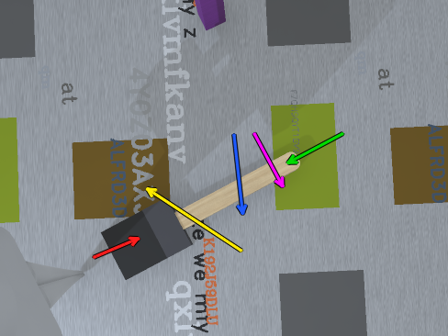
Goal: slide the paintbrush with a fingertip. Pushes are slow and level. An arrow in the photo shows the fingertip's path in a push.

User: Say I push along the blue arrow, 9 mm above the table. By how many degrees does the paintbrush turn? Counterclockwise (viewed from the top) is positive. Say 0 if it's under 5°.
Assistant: -19
